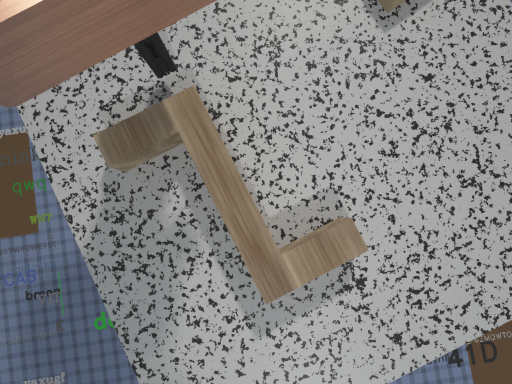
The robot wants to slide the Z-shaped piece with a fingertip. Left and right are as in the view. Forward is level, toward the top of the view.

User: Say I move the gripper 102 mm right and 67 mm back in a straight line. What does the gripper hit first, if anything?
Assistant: The Z-shaped piece
